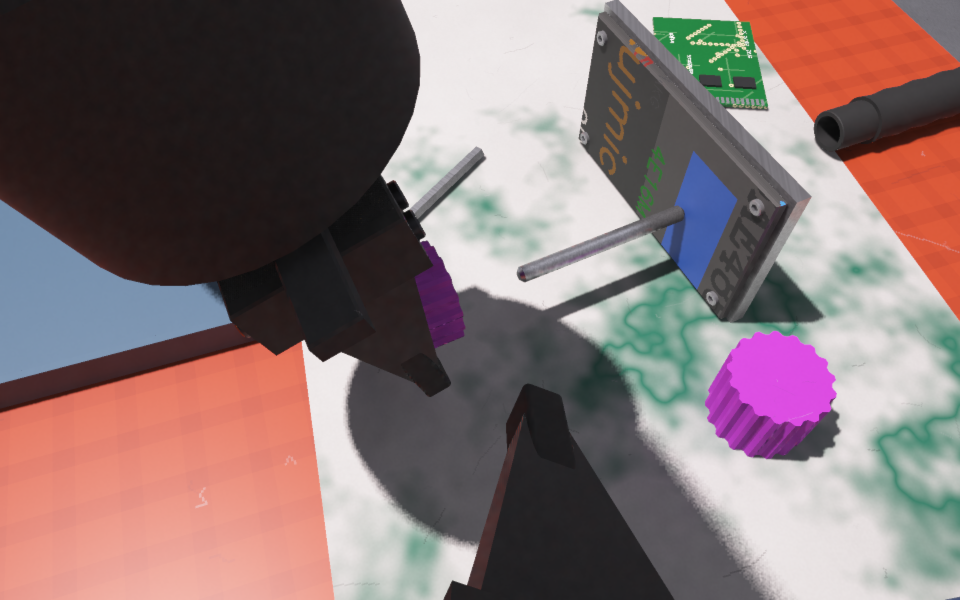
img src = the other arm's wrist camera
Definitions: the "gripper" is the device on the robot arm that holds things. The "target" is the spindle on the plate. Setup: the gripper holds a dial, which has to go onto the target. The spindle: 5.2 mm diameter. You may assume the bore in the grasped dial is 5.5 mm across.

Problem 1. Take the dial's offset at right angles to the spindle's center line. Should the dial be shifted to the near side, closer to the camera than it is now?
No

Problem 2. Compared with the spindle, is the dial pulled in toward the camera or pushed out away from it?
Pulled in

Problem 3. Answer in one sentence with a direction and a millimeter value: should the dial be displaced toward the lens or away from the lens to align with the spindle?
It should be displaced 7.2 mm away from the lens.

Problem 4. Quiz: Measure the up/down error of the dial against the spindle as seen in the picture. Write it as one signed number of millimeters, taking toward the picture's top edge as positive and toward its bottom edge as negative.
+4.3 mm

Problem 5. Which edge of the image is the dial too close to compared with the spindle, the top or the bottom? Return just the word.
top
